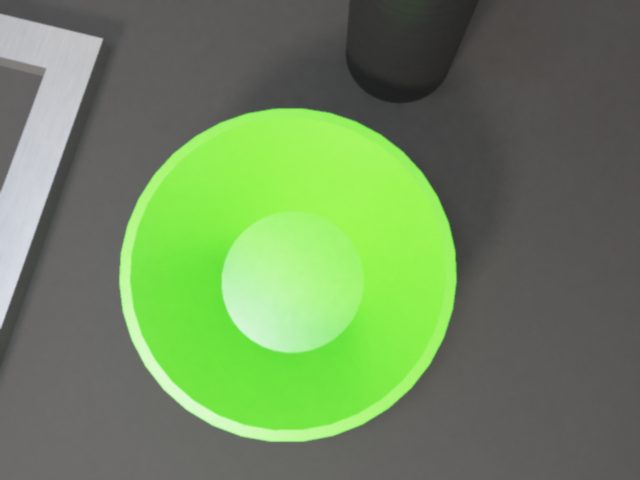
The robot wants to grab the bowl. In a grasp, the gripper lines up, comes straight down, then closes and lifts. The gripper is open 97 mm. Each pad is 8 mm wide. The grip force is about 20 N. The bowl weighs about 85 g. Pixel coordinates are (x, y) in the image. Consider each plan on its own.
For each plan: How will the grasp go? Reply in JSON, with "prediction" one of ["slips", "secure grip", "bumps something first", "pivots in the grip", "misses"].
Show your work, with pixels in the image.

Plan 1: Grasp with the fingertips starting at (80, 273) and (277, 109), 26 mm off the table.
Way in: clear.
The fingers overlap it by 14 mm from their tips.
They meet a corner or a slope.
That's too steep for friction to hold.
Answer: {"prediction": "slips"}

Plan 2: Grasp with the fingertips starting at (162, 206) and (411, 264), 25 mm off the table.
Way in: a finger hits the bowl at (150, 199).
Answer: {"prediction": "bumps something first"}
